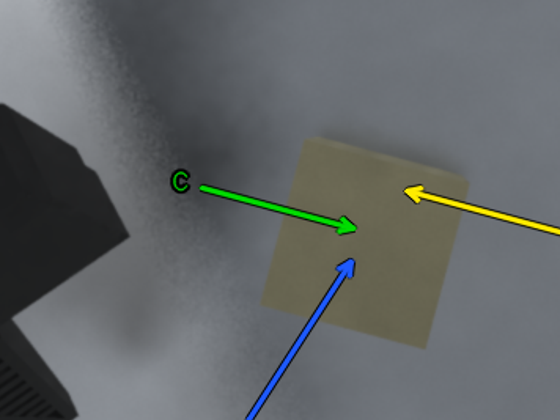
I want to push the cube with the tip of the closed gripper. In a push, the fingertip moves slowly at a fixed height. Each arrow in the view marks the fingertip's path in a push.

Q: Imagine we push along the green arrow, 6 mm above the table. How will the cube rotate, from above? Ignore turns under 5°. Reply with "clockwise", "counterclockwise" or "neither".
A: neither
